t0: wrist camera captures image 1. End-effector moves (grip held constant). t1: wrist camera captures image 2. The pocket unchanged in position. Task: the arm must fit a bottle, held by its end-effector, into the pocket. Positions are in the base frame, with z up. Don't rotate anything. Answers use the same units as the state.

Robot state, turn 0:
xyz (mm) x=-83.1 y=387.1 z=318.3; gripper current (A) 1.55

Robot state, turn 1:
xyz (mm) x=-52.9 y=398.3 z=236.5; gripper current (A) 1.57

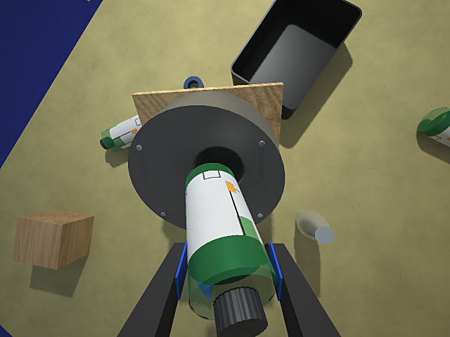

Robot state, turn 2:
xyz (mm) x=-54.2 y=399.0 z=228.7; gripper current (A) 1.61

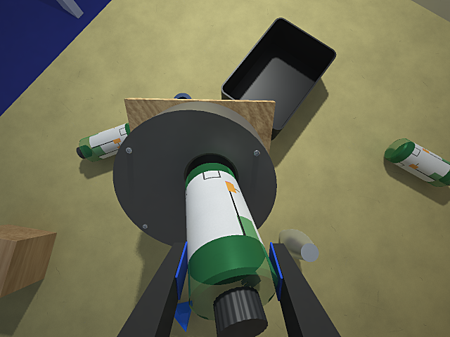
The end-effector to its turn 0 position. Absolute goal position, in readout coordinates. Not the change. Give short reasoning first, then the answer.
Now at x=-54.2 y=399.0 z=228.7
Move by x=-28.9 y=-11.9 z=89.6
x: -54.2 - 28.9 = -83.1
y: 399.0 - 11.9 = 387.1
z: 228.7 + 89.6 = 318.3
Answer: x=-83.1 y=387.1 z=318.3
